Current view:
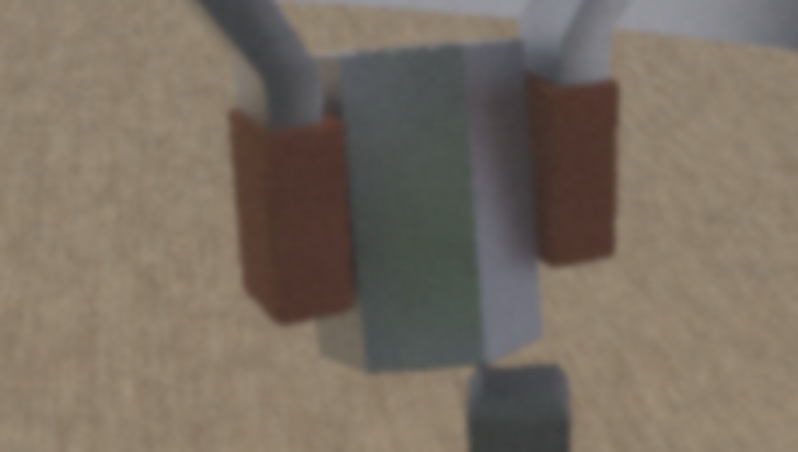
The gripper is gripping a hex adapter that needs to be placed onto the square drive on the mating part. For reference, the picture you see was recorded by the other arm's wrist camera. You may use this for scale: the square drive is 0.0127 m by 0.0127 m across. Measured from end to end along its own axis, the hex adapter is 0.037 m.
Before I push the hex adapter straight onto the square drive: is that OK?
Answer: No. Tilt the hex adapter's back end 3° right and 12° towards the camera, pivoting on its leading end. Move the hex adapter 10.6 mm right and 3.8 mm towards the camera. Then push it straight on.

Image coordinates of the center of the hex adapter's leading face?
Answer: [430, 348]

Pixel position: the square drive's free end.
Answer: [518, 380]

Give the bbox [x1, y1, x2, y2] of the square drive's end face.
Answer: [474, 361, 562, 400]

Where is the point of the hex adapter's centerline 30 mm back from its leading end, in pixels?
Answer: [411, 105]

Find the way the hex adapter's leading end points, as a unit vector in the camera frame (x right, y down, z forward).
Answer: [0.05, 0.94, 0.35]

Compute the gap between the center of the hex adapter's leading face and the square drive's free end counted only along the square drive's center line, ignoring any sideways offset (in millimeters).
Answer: 3.0 mm

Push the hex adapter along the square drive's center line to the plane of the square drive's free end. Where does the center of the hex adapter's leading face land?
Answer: [431, 369]

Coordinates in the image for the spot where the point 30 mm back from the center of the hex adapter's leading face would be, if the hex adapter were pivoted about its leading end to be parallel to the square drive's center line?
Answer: [422, 113]
